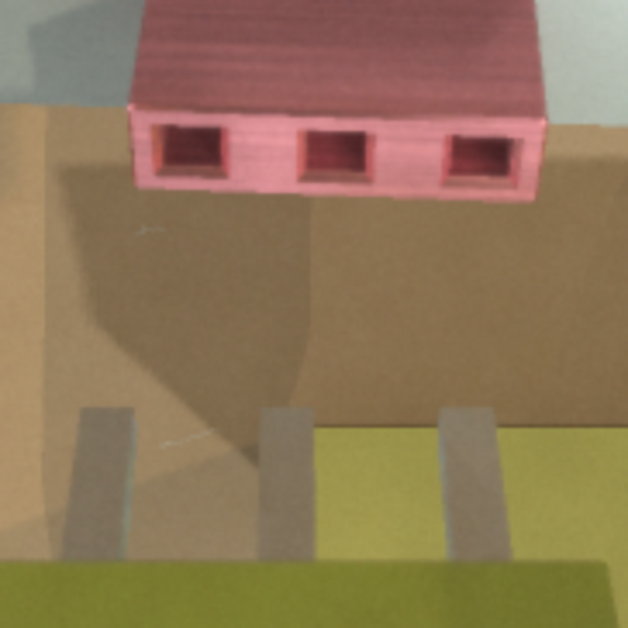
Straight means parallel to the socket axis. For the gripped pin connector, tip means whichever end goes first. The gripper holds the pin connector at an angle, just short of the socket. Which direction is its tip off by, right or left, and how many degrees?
Left, 2 degrees
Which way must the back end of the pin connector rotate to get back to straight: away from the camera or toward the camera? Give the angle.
Away from the camera, 7°
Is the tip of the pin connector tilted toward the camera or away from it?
away
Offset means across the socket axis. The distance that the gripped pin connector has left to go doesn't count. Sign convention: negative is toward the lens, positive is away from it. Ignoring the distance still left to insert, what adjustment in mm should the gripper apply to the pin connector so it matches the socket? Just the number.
4.5
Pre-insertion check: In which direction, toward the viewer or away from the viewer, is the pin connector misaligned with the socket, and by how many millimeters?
Toward the viewer, 4.5 mm
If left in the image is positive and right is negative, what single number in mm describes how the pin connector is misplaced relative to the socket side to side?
+2.8 mm
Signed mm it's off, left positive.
2.8 mm
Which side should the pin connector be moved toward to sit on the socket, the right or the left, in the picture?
right
